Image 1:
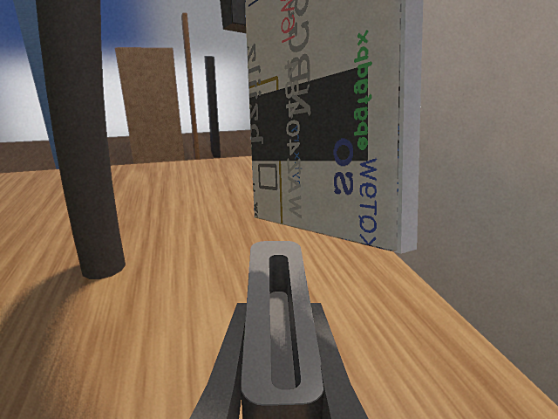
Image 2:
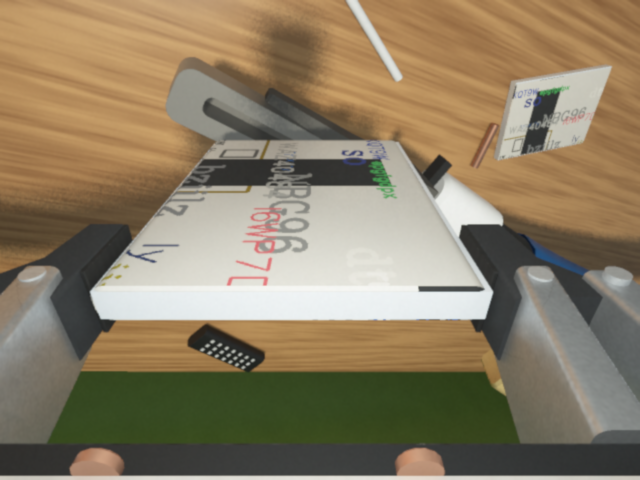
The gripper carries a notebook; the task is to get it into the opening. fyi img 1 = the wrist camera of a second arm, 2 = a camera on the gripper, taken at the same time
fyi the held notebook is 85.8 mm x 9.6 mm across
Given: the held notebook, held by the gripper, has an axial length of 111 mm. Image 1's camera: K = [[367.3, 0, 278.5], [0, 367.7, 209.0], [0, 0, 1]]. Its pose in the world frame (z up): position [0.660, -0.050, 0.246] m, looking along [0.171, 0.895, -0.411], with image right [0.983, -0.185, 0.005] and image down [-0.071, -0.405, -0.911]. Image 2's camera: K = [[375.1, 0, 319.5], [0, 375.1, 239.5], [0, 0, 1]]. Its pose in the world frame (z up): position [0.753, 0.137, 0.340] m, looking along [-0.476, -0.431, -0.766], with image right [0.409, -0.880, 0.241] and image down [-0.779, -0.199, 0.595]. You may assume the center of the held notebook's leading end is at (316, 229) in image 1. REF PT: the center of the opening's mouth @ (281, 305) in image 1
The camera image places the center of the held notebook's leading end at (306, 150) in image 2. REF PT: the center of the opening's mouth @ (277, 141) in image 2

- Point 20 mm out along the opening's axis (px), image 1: (281, 267)
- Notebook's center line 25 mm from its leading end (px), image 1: (315, 166)
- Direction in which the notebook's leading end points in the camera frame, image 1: [0.03, 0.99, 0.15]
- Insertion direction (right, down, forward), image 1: [0.00, 0.91, 0.41]
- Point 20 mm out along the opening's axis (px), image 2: (283, 156)
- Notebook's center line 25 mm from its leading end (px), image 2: (304, 168)
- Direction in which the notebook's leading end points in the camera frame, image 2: [0.00, -0.51, 0.86]
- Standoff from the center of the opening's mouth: 38 mm
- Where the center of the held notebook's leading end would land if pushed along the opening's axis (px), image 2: (291, 121)
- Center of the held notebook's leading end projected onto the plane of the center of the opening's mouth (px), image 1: (312, 306)

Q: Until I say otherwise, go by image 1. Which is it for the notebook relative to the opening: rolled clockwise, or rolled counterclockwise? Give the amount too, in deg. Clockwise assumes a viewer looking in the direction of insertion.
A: Counterclockwise, 33°

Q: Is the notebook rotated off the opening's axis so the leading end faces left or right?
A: Right

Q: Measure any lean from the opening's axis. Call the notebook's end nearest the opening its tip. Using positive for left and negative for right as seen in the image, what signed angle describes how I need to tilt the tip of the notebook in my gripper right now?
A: 3°

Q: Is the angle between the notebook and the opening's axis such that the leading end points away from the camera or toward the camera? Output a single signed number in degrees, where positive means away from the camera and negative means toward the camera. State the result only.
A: -15

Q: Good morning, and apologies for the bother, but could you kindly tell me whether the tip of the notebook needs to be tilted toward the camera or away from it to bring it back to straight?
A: Away

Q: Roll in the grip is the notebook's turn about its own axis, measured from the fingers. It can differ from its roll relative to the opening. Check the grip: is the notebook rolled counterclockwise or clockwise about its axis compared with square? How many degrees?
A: 0°
